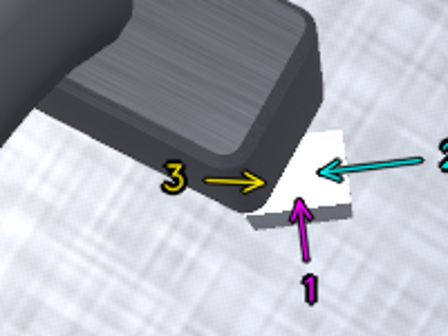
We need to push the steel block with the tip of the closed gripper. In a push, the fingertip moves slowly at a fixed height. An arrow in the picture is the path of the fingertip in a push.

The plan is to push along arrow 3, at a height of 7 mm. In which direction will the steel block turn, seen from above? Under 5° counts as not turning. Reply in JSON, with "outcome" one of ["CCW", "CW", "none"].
{"outcome": "none"}
